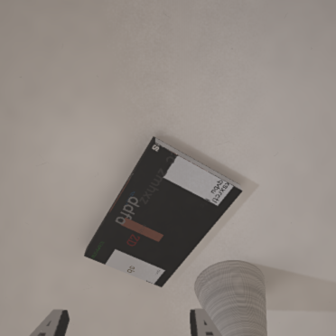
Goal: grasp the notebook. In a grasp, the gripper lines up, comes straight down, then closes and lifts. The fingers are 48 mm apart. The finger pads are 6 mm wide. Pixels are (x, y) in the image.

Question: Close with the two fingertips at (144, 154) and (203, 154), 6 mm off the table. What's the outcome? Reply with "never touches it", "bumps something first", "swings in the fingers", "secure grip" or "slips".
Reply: bumps something first
